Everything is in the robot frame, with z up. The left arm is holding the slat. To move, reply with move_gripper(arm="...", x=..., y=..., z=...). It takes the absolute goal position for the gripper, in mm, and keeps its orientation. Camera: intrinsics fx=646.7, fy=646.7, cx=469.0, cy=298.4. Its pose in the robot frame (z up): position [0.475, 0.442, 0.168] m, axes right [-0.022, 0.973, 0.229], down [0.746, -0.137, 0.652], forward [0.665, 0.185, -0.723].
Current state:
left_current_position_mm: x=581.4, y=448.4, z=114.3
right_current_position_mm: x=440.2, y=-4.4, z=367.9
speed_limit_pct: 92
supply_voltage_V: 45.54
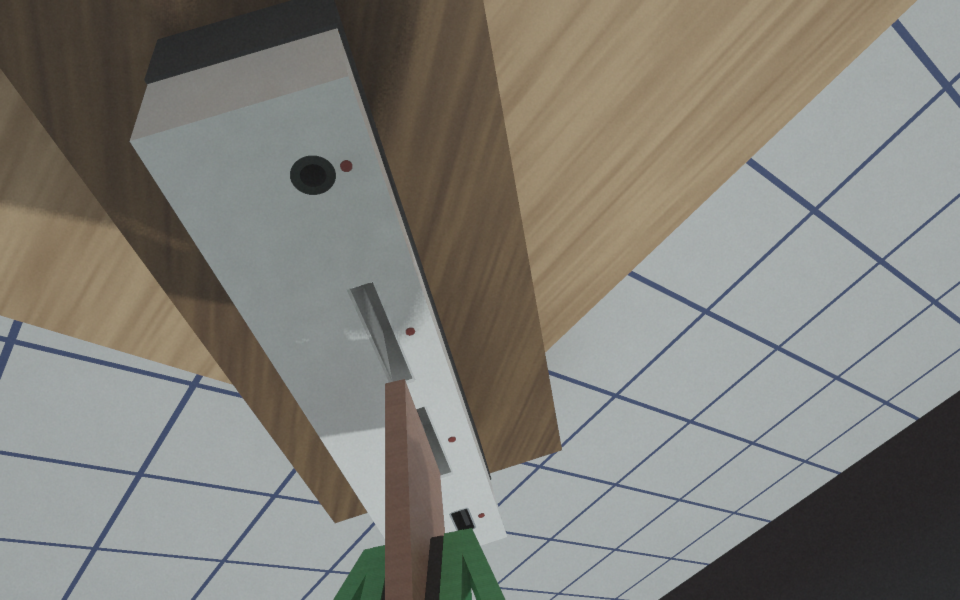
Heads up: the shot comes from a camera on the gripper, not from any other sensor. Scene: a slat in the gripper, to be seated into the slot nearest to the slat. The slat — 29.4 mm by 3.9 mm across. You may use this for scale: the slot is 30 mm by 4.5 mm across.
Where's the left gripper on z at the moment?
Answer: 114.3 mm
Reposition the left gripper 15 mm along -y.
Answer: move_gripper(arm="left", x=581.4, y=433.4, z=114.3)
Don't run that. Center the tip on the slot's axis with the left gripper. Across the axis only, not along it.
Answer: move_gripper(arm="left", x=568.0, y=445.0, z=114.3)
